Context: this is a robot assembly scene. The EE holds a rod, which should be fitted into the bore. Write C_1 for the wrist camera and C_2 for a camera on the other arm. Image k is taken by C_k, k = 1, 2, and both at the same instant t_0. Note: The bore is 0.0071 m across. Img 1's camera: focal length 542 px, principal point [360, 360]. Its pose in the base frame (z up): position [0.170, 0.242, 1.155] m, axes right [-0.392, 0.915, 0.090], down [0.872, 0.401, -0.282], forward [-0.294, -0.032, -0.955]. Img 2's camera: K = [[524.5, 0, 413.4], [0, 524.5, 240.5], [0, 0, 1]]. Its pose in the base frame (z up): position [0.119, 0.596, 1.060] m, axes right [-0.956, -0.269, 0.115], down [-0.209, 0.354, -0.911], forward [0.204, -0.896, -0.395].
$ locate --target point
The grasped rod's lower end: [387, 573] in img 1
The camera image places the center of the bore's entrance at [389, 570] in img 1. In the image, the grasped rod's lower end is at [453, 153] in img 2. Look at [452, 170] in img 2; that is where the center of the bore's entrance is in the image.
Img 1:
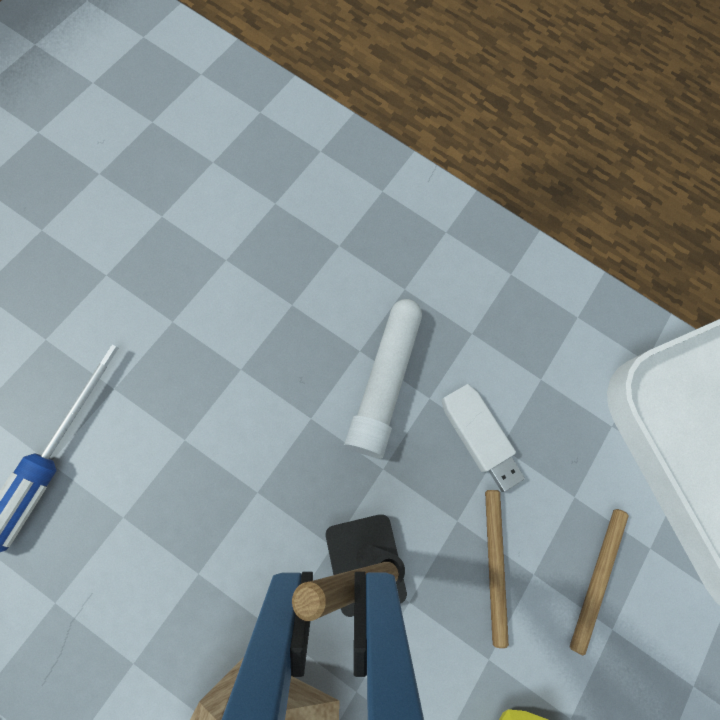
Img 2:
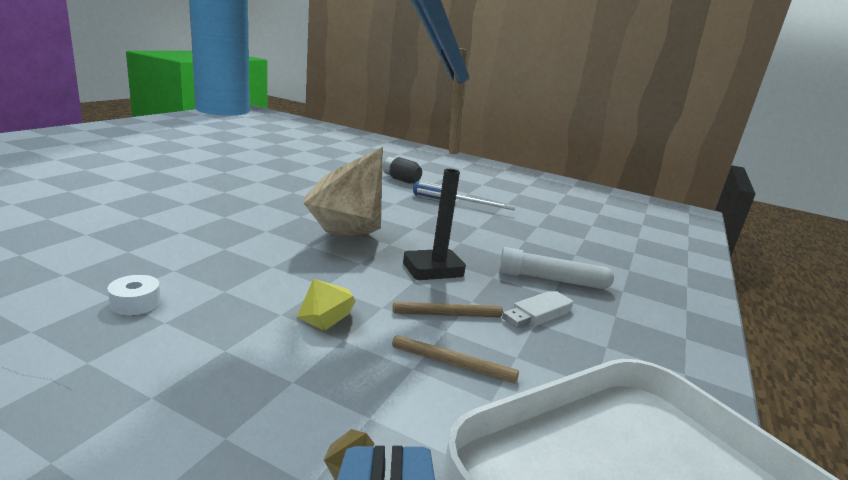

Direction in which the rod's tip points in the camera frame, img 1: [0.28, 0.28, 0.92]
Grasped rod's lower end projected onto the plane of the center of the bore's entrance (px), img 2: [451, 170]
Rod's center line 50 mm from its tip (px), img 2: [459, 74]

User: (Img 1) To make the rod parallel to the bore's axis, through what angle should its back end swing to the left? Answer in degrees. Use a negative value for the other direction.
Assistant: -21

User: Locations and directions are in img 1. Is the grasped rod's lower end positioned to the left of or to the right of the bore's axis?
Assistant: Left
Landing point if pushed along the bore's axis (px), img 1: [383, 570]

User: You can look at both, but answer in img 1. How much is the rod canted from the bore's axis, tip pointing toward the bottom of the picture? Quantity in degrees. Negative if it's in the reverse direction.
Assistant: 1

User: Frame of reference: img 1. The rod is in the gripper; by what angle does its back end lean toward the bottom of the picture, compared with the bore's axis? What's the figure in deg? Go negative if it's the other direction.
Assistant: -1
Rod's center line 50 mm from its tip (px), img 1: [333, 592]
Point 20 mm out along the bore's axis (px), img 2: [456, 140]
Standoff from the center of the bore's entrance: 10.8 mm

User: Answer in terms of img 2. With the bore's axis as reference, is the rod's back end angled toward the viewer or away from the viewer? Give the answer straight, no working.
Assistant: Away
